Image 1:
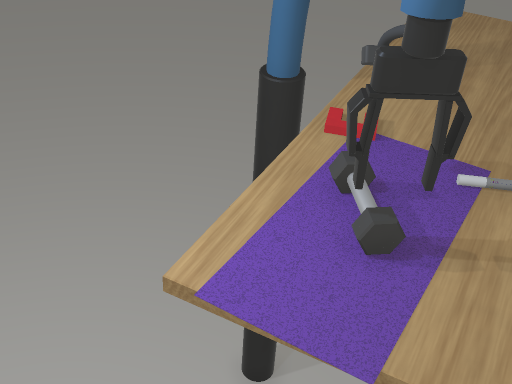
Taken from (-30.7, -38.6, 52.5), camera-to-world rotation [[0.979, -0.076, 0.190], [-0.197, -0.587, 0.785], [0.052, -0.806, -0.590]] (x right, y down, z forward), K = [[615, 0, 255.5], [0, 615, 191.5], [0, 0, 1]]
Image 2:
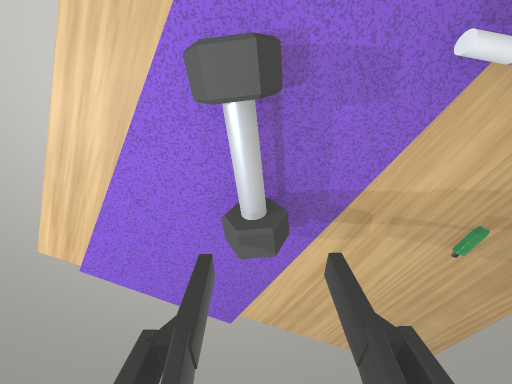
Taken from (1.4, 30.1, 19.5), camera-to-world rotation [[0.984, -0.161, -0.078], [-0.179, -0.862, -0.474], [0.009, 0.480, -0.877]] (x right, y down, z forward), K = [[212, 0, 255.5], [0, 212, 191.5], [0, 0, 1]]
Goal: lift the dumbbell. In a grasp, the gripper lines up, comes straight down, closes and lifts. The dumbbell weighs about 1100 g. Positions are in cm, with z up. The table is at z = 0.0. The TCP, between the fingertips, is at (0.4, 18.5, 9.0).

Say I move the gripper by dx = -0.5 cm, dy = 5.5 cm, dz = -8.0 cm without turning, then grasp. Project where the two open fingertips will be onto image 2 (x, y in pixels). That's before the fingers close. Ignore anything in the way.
(205, 154) and (292, 153)

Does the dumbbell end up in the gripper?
Yes

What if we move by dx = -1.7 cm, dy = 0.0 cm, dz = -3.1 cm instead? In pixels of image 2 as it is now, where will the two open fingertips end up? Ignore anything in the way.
(199, 239) and (293, 238)

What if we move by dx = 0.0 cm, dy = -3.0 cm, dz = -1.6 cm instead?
(226, 275) and (320, 274)
